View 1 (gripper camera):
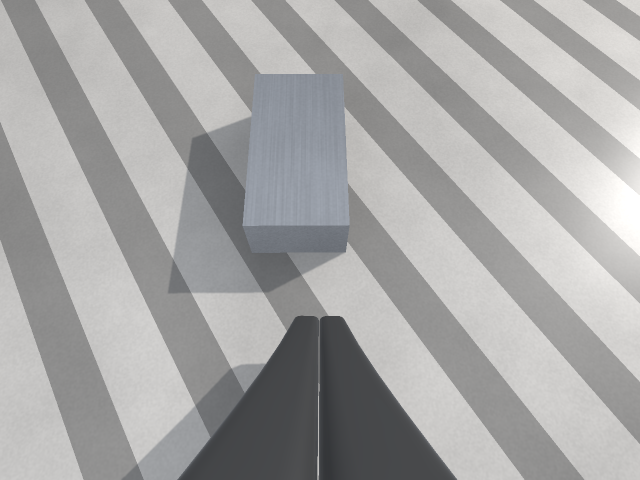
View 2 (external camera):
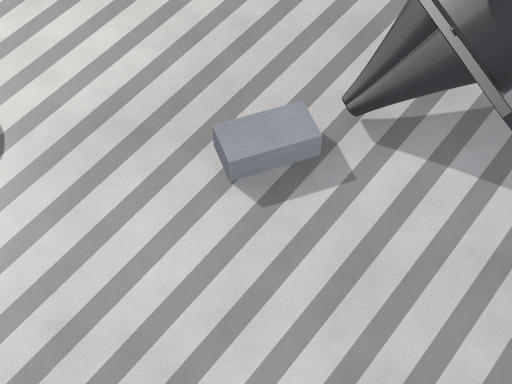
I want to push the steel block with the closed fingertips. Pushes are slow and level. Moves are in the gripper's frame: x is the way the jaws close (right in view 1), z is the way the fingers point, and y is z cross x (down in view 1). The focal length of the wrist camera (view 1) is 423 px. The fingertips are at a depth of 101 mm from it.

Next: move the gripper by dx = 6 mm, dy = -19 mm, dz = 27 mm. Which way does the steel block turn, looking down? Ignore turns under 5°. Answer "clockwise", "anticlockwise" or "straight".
anticlockwise

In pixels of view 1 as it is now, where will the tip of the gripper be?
(342, 206)

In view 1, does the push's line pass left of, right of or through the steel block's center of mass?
Right of it
